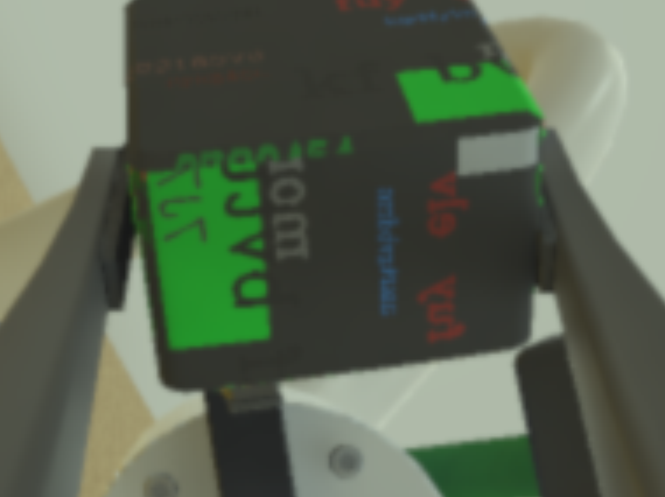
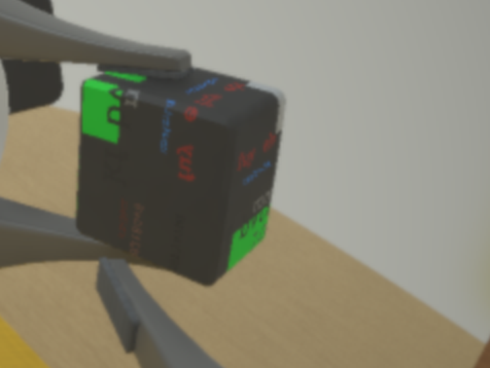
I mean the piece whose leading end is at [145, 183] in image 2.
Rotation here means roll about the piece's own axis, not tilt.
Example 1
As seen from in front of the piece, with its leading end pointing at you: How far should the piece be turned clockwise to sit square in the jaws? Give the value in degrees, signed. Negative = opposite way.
-7
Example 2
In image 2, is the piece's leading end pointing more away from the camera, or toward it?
Toward
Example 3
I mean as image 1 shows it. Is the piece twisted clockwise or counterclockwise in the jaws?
Counterclockwise
